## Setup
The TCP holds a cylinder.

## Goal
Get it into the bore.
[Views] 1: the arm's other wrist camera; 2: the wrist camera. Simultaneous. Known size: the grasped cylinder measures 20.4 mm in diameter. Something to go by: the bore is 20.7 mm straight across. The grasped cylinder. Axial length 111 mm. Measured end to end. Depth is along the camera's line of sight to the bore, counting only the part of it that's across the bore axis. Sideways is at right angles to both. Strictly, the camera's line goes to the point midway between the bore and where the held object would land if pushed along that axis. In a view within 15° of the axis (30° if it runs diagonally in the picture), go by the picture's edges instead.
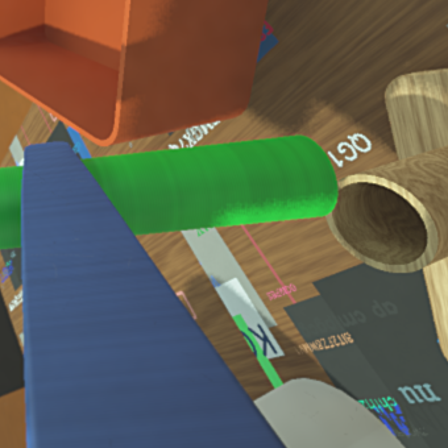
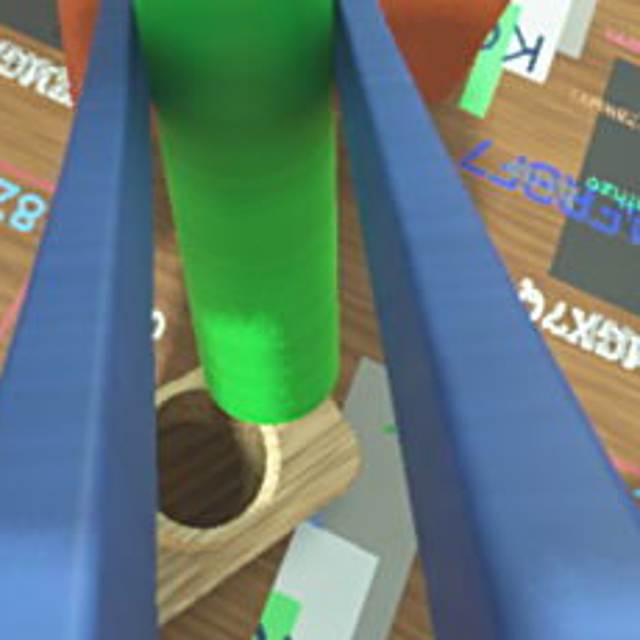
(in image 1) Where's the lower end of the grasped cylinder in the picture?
(307, 175)

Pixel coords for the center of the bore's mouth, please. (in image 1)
(375, 222)

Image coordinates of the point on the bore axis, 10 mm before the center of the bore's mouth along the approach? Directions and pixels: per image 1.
(349, 232)

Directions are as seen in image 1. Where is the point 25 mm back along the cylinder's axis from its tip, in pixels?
(207, 185)

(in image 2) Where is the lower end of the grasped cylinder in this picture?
(269, 361)

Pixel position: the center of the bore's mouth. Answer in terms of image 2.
(202, 456)

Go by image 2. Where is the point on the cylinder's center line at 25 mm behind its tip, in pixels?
(259, 261)

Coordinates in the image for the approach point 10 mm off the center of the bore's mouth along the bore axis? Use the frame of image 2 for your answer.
(206, 448)

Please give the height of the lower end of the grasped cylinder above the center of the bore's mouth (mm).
13

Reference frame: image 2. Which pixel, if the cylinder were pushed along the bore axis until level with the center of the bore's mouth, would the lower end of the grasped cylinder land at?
(259, 377)

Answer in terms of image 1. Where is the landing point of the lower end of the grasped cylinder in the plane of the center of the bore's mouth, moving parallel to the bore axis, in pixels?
(341, 164)

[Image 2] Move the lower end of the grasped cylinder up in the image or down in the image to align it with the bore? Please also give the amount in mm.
12 mm down

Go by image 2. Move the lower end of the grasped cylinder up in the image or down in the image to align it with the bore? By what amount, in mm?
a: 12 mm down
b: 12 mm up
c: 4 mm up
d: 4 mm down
a

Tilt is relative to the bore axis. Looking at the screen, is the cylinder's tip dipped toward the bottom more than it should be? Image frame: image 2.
Yes

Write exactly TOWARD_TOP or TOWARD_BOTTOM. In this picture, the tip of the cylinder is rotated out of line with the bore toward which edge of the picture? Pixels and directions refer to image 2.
TOWARD_BOTTOM

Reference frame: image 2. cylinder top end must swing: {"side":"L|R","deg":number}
{"side":"R","deg":9}

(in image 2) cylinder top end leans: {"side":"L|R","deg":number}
{"side":"L","deg":9}
